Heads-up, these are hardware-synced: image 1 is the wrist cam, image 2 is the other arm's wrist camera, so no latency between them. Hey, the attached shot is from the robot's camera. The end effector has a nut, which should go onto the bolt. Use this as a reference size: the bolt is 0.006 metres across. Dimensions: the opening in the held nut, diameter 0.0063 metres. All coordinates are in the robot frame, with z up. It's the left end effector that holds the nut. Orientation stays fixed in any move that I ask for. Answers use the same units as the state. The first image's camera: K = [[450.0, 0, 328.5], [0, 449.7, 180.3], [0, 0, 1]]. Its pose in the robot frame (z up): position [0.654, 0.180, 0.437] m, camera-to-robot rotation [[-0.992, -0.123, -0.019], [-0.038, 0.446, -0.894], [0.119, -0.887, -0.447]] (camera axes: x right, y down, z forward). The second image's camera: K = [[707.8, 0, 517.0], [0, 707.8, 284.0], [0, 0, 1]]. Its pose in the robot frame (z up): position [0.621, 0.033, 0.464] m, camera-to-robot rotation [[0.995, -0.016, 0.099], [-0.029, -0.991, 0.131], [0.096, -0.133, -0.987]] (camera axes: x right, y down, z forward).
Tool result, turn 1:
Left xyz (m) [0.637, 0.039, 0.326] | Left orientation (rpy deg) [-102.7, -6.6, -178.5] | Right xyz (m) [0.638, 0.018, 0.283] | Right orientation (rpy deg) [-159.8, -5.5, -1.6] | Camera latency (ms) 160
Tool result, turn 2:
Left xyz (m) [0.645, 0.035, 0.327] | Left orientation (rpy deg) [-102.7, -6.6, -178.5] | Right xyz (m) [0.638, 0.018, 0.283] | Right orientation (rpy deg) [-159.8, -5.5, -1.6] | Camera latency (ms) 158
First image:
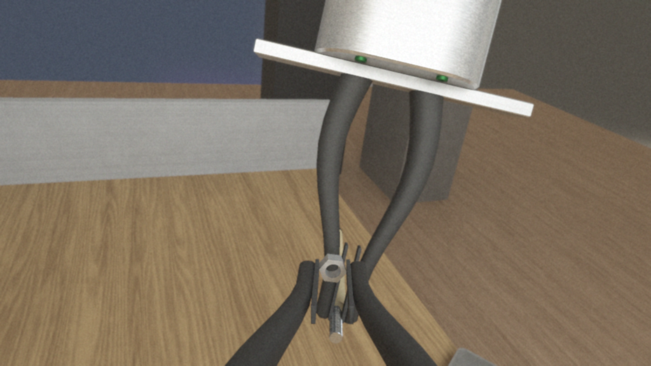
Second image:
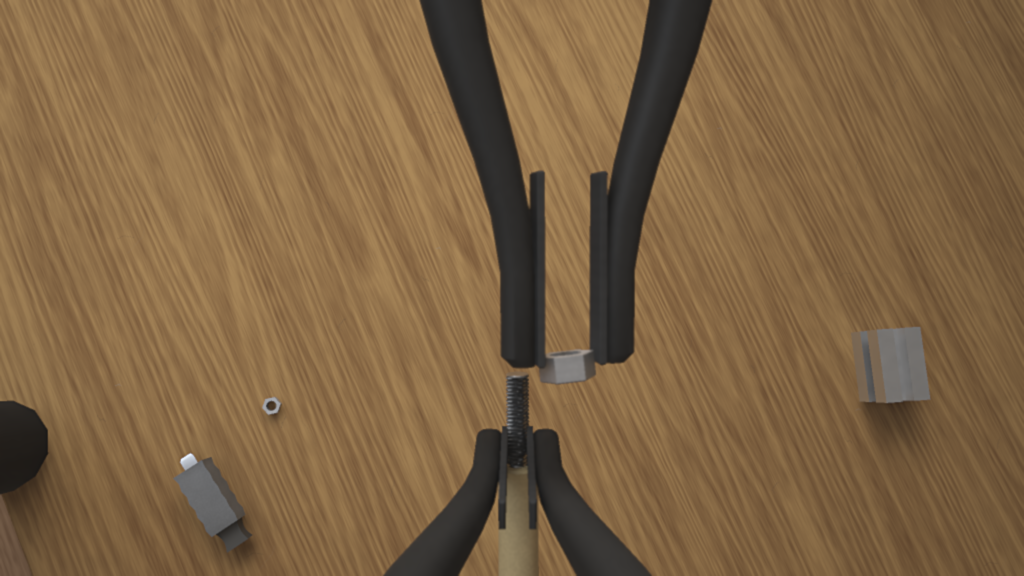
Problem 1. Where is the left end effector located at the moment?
[0.645, 0.035, 0.327]
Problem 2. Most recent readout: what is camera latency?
158 ms
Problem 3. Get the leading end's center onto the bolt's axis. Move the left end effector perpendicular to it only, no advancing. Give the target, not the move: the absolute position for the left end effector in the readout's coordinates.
[0.639, 0.043, 0.290]
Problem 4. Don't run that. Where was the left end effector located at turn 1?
[0.637, 0.039, 0.326]
